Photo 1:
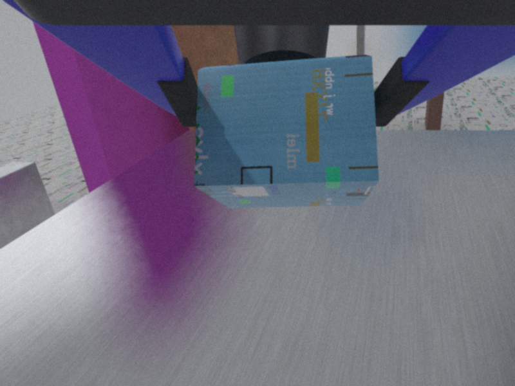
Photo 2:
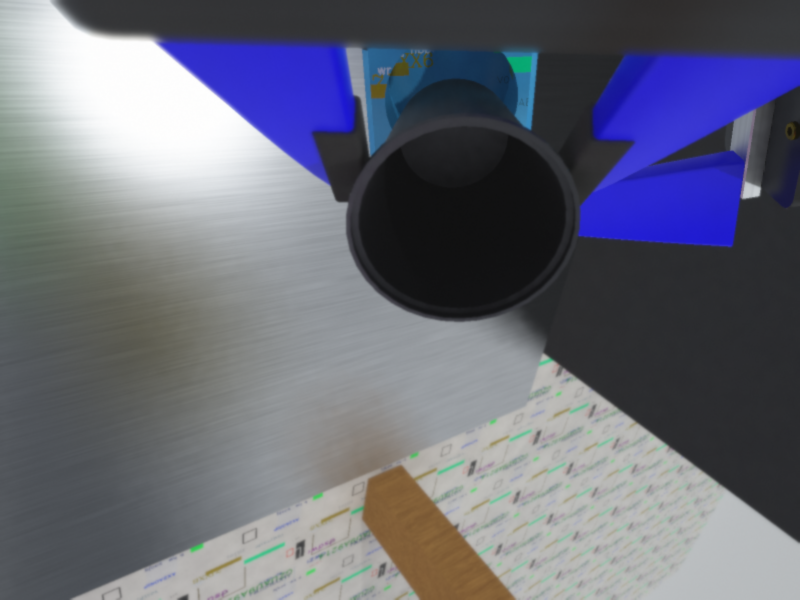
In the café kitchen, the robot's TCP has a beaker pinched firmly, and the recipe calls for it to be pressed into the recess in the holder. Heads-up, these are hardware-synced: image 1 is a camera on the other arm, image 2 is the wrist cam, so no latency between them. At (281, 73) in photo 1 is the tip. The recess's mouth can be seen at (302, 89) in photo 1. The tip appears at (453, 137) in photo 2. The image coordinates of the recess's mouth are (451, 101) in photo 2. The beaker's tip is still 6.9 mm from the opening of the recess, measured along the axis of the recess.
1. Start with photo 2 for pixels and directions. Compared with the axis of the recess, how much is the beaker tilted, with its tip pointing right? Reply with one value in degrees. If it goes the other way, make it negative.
0
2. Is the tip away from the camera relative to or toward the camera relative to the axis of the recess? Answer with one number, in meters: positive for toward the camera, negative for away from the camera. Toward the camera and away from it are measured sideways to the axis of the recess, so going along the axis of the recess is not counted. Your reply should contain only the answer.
-0.0075
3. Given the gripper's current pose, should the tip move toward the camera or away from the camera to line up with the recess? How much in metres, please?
Toward, 0.0075 m
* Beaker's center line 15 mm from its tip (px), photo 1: (281, 37)
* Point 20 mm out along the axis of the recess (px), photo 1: (301, 41)
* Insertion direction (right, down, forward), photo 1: [0.00, 0.98, -0.18]
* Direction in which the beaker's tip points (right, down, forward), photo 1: [0.00, 0.98, -0.19]
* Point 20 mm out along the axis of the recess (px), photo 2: (453, 127)
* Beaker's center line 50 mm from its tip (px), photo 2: (461, 226)
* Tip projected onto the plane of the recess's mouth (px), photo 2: (452, 127)
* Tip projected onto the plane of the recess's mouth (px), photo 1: (282, 90)
